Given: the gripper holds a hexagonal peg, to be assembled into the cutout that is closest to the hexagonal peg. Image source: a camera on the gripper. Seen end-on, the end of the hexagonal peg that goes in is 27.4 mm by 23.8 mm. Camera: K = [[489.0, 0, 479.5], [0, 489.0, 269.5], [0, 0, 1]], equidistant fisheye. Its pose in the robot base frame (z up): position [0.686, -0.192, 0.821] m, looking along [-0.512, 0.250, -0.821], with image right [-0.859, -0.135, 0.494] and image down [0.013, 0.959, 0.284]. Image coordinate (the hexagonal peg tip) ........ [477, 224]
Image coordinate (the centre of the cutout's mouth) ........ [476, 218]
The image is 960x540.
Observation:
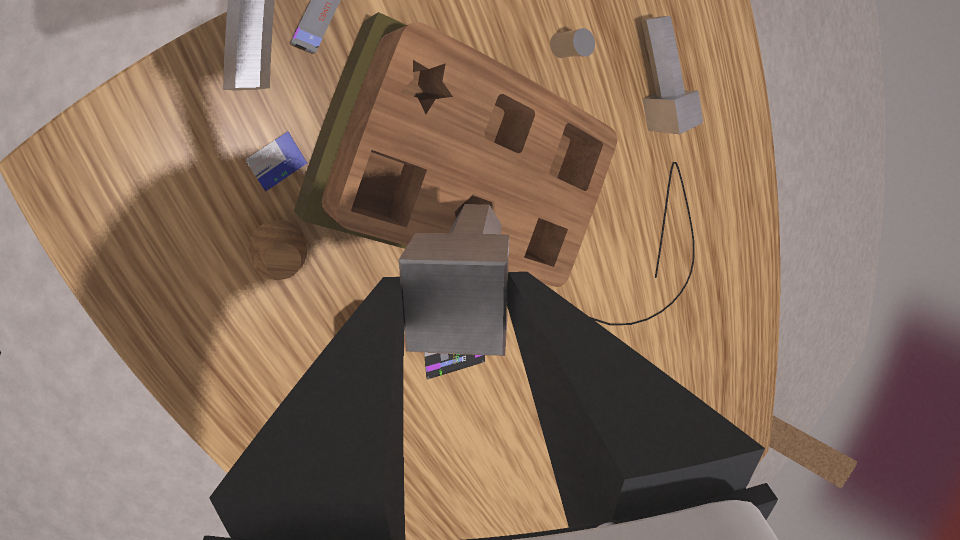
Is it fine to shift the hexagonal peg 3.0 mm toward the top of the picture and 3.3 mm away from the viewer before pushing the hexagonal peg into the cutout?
No. Swing the hexagonal peg's back end 18° toward the top of the picture and 30° away from the viewer, pivoting on its leading end. Twist it 24° clockwise, as seen from its back end. Then make that move, and slide it straight in.

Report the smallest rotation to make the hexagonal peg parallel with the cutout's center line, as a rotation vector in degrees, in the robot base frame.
[9, -33, 0]

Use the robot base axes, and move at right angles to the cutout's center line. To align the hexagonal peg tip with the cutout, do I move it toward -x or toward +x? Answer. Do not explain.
-x

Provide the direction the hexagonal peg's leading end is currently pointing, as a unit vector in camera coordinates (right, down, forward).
[0.08, -0.38, 0.92]

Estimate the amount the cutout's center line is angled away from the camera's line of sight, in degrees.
32

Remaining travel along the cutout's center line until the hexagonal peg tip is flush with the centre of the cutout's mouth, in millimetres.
8.7 mm

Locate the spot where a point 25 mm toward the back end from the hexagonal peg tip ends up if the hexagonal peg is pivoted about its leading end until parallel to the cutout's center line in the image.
[500, 234]

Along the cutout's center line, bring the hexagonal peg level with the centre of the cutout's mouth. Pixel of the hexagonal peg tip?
[469, 221]

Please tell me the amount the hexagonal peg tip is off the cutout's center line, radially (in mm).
4.5
